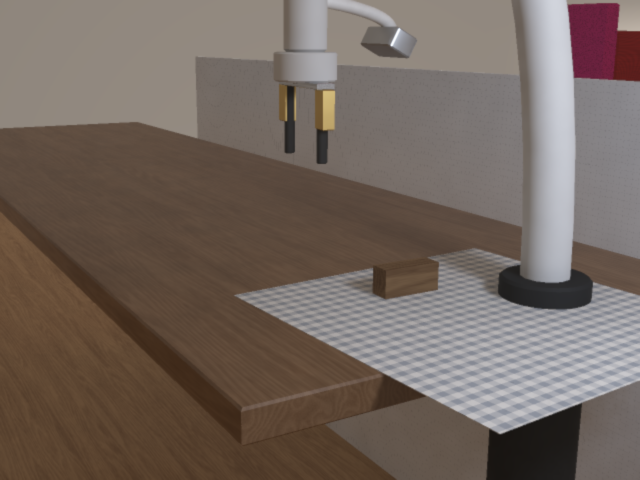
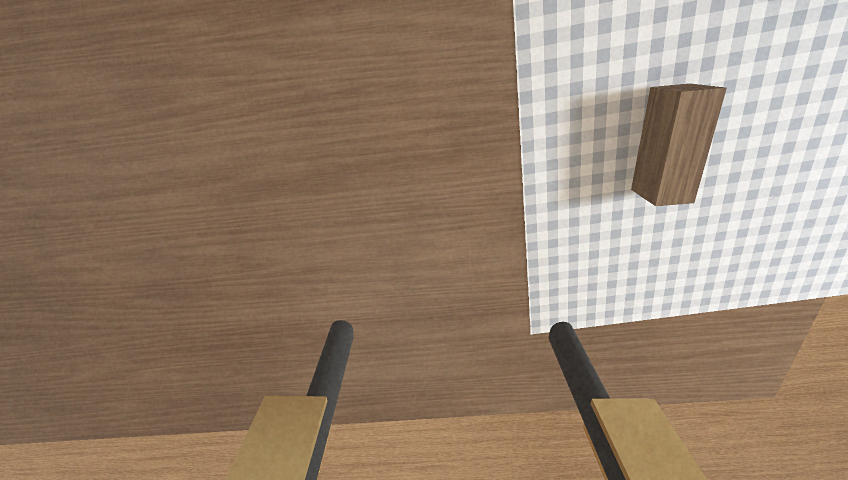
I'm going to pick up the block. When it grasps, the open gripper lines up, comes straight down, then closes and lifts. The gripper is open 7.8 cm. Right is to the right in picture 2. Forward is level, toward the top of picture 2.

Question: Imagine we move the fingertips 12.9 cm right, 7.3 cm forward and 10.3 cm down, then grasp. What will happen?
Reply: It's held firmly, and lifts cleanly.
